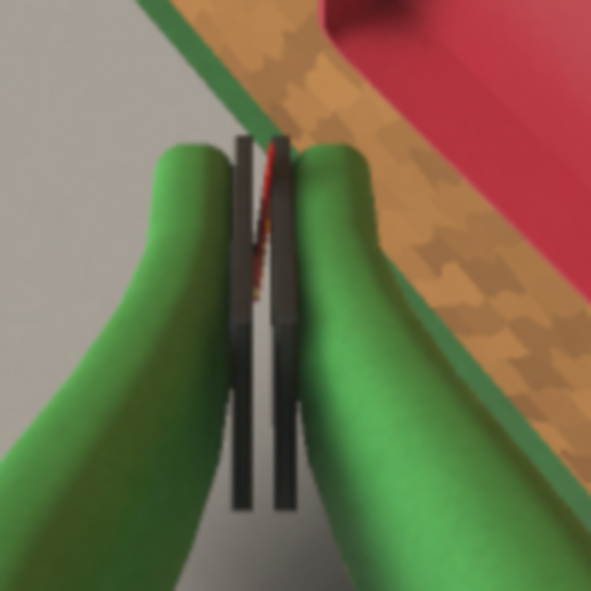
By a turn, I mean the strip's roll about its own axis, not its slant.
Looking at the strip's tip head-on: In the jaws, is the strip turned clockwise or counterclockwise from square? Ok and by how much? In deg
Counterclockwise, 8°

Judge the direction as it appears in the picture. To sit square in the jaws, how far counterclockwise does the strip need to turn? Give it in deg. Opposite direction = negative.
8

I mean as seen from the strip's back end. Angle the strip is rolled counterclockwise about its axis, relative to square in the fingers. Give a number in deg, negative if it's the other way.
-8
